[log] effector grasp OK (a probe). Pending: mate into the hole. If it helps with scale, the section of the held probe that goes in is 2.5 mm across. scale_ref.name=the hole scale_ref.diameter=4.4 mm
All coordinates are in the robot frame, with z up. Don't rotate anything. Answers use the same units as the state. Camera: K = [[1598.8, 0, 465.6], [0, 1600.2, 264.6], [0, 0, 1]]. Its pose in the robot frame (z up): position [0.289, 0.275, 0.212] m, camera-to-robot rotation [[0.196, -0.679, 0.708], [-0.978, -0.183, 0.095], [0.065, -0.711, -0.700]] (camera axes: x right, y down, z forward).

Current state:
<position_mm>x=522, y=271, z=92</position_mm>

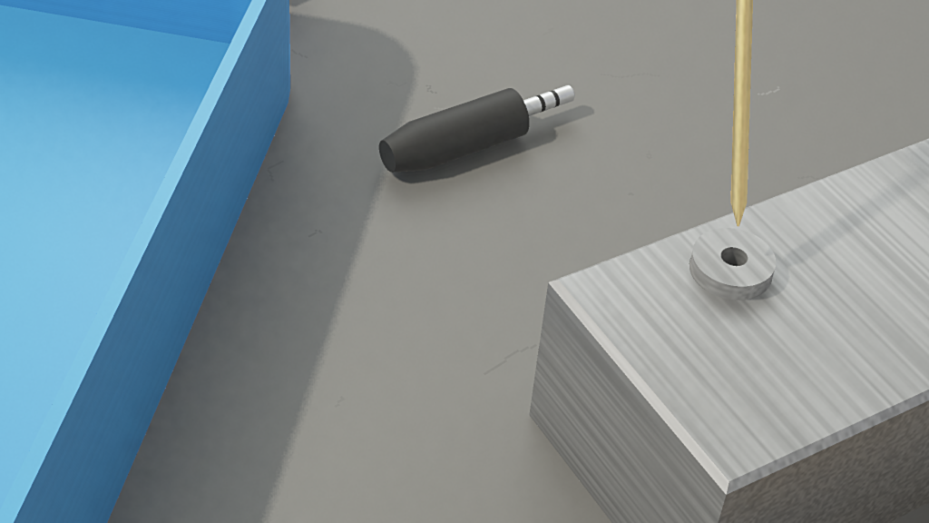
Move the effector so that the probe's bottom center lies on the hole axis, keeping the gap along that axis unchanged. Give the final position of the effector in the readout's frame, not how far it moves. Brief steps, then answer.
Now at x=522, y=271, z=92
Move by x=0, y=-1, z=0
x: 522 + 0 = 522
y: 271 - 1 = 270
z: 92 + 0 = 92
Answer: x=522, y=270, z=92
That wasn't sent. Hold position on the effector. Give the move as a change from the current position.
x=0, y=0, z=0
